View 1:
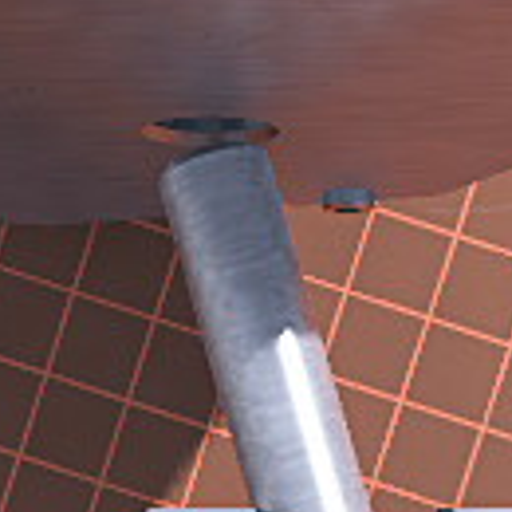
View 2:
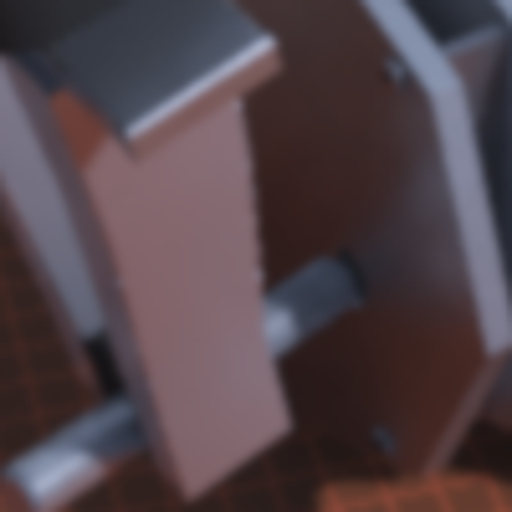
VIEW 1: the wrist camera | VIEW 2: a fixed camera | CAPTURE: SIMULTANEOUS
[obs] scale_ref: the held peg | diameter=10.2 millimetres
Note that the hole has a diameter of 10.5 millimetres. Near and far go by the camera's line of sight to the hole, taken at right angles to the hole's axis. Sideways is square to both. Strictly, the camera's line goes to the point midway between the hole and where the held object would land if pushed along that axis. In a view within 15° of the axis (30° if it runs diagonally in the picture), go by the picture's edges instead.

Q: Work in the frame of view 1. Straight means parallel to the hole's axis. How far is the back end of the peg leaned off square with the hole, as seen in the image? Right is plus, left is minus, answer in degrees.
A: 15.7°
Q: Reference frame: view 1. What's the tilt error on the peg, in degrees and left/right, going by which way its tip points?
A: 15.7° left
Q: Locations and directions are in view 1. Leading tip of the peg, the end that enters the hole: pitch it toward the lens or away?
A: Toward the lens
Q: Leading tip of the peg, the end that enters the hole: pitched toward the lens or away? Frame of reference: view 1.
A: Away
